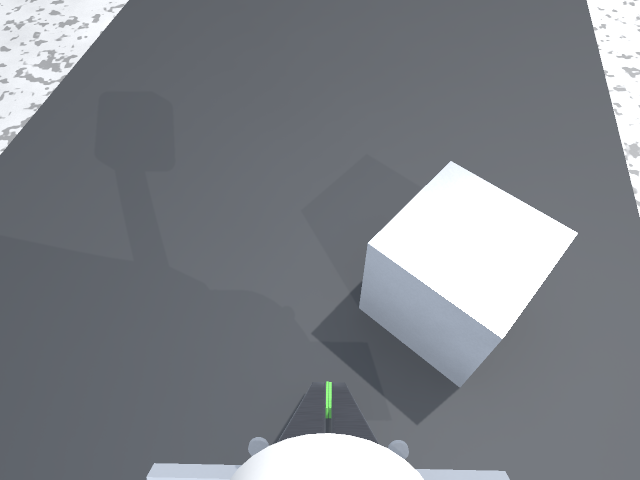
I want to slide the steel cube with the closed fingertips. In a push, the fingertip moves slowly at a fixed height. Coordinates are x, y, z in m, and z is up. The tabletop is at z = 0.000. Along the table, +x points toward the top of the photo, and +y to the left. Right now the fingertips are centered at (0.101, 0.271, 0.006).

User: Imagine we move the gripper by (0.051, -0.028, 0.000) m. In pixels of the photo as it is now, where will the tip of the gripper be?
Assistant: (390, 273)

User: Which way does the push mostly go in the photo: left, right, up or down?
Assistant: up

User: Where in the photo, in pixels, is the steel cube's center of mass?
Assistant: (455, 275)

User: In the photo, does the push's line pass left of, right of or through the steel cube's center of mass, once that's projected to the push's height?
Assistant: Left of it

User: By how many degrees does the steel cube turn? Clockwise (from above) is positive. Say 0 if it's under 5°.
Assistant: 25

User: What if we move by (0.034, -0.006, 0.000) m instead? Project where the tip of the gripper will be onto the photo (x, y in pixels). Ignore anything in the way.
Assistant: (341, 307)

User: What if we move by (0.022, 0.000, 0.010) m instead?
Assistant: (328, 324)
